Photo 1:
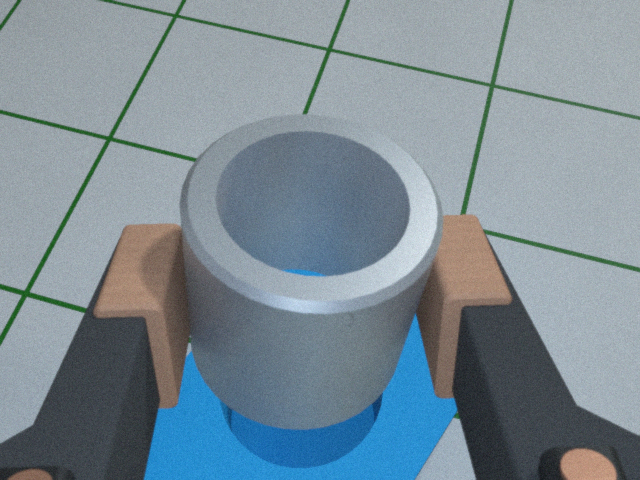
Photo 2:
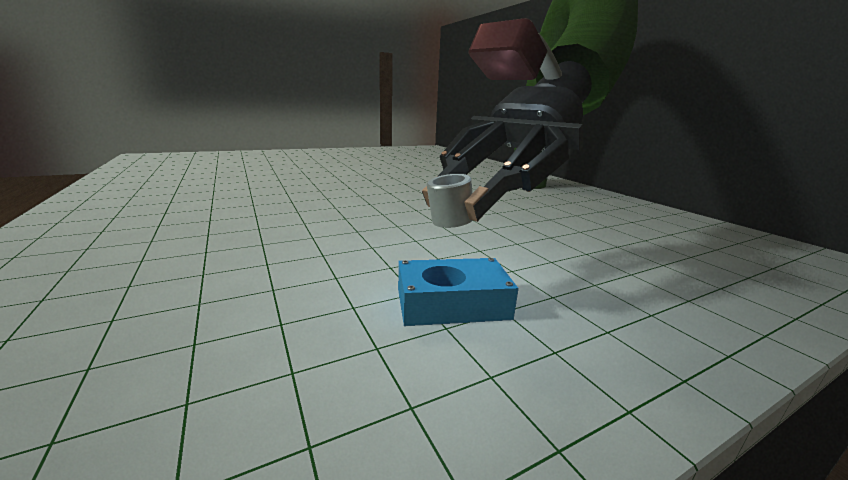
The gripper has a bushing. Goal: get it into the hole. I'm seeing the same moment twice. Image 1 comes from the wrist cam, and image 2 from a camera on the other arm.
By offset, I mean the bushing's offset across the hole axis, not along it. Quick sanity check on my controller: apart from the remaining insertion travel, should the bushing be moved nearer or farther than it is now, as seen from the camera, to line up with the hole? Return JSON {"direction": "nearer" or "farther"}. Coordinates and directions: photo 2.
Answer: {"direction": "nearer"}
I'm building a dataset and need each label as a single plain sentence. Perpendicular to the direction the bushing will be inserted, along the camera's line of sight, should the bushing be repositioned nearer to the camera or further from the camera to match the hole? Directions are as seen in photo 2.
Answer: It should be repositioned nearer to the camera.
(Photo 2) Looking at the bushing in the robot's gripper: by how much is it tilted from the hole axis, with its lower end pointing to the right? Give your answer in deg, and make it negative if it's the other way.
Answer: 10
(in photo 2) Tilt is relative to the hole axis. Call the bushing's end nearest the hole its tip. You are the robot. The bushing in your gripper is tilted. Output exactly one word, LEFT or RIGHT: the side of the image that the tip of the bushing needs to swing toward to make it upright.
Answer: LEFT
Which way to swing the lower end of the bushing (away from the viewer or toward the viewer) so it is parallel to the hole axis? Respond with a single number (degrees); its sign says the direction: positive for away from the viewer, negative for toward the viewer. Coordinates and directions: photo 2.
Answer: -4
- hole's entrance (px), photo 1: (301, 384)
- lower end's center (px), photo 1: (296, 331)
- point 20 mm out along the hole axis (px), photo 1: (299, 351)
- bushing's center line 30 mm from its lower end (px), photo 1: (313, 202)
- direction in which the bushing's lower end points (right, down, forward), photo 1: [-0.09, 0.63, 0.77]
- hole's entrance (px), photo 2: (443, 275)
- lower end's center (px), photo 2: (453, 218)
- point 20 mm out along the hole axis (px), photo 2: (445, 252)
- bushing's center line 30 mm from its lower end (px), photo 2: (448, 181)
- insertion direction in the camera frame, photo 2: [-0.04, 0.93, 0.37]
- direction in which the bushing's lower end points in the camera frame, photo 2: [0.15, 0.90, 0.42]
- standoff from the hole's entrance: 46.6 mm
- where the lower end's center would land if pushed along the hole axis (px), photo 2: (449, 273)
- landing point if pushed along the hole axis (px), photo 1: (301, 415)
